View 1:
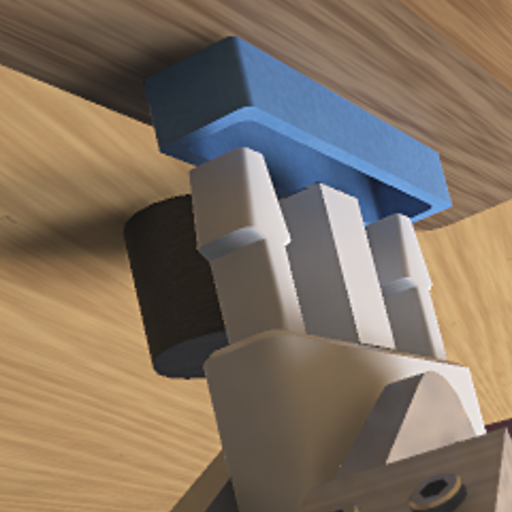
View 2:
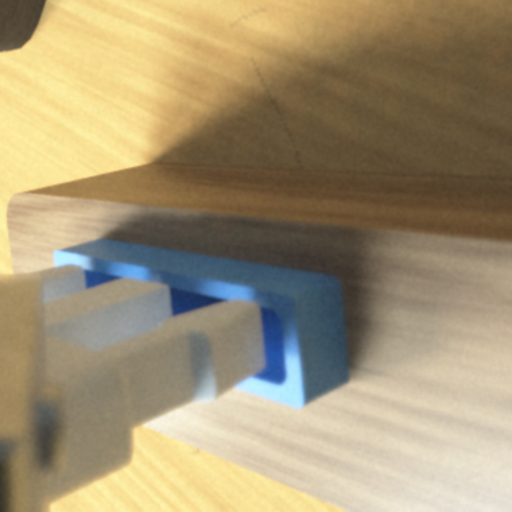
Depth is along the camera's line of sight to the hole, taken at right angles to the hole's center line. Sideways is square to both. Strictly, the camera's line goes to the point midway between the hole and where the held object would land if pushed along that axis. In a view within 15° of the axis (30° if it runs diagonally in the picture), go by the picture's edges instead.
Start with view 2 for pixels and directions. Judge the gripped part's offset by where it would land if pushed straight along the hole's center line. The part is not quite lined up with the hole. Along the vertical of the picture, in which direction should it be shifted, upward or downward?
Downward
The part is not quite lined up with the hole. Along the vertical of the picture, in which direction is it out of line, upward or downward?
Upward
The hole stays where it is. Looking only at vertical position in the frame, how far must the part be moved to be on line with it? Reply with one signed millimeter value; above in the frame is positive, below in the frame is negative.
-1 mm
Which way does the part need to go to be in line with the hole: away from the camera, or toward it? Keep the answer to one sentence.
It needs to go away from the camera.
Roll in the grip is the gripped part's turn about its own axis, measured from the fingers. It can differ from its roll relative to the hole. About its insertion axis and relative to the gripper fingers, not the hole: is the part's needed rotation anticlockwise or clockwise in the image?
clockwise
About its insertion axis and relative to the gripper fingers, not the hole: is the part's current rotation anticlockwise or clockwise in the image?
anticlockwise
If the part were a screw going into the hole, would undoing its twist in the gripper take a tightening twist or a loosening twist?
It would take a tightening twist of 9.6 degrees.
